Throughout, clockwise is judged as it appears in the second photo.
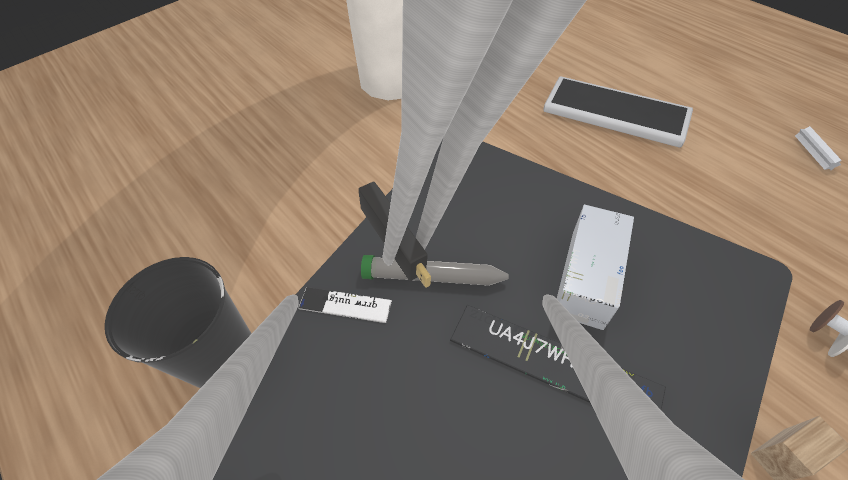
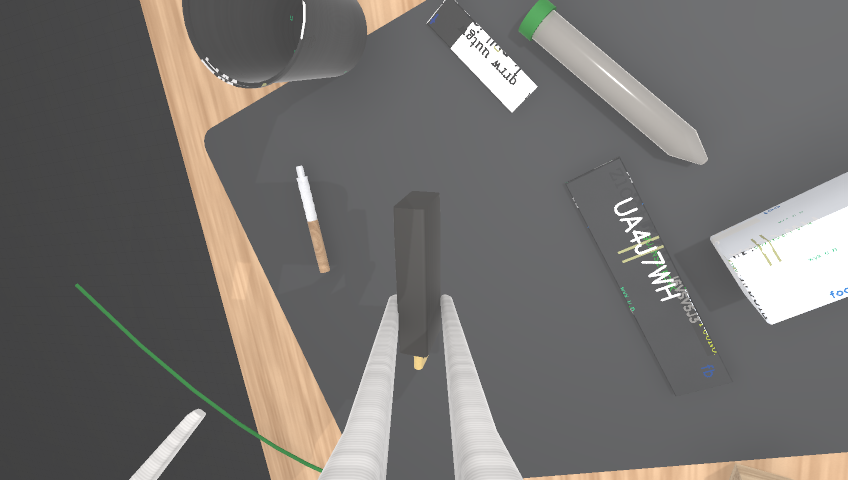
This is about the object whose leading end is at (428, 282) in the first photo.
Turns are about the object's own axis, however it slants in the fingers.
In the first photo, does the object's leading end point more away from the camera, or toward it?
Toward
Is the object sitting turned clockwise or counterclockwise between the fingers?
Clockwise
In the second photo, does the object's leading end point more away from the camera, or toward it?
Away
